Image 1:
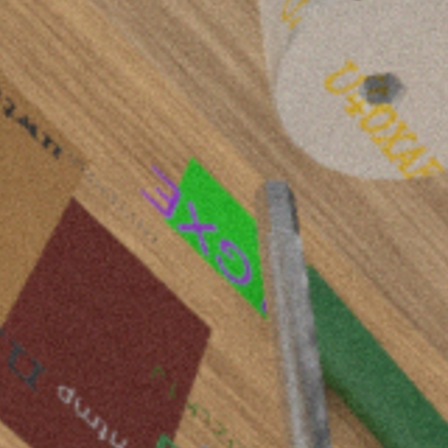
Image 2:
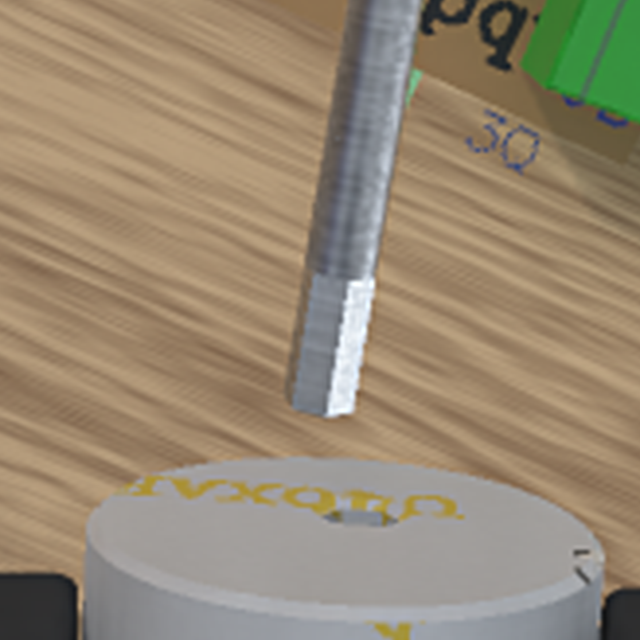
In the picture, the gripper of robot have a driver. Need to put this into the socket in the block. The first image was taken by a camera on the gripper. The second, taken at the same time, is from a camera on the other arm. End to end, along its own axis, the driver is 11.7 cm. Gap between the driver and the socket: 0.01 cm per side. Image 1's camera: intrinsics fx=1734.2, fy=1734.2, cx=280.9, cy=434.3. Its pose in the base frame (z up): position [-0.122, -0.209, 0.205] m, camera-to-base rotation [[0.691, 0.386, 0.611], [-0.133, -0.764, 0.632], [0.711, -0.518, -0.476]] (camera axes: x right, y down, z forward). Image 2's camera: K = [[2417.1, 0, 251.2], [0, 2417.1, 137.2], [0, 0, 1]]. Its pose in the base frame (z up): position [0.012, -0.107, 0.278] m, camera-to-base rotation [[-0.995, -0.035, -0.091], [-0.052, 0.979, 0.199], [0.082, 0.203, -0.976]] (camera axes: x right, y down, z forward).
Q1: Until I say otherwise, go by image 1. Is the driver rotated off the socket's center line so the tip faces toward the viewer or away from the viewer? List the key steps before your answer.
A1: Tip at (273, 193)
30 mm back along its center line: (296, 364)
If it were straight, that would be at (297, 390)
The difference has a component of 23.6 px toward the viewer
At about 5.84 px/mm, that's 23.6 / 5.84 = 4.0 mm
Its rear end leans asin(4.0 / 30) = 8° that way, so its tip points away from the viewer
Answer: away
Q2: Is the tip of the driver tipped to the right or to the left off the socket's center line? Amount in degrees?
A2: 1° left
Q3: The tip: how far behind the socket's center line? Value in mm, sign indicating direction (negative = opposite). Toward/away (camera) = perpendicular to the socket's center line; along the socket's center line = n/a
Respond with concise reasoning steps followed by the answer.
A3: Image 1: tip at (273, 193), socket at (380, 92)
Image 2: tip at (316, 407), socket at (361, 511)
Let g be the gap along the axis, d the offset away from image 1's camera, and s the offset to the right in image 1
s ≈ -14.0 mm
In image 1 it looks 9.1 mm out along the axis: 0.68 g + 0.74 d + 0.04 s = 9.1
In image 2 it looks 6.8 mm out along the axis: 0.96 g + 0.13 d - 0.25 s = 6.8
Solving: g = 1.9 mm, d = 11.3 mm
Answer: 11.3
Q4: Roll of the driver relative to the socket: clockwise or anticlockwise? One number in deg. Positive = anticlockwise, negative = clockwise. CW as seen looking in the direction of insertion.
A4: -11
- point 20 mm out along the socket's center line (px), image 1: (403, 219)
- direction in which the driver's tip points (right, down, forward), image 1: [-0.09, -0.71, 0.70]
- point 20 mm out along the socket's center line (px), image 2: (378, 189)
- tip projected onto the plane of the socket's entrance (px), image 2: (315, 434)
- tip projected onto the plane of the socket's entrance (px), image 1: (272, 182)
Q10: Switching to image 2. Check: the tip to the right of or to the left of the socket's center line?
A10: left
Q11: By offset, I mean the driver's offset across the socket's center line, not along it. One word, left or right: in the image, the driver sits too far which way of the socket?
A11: left
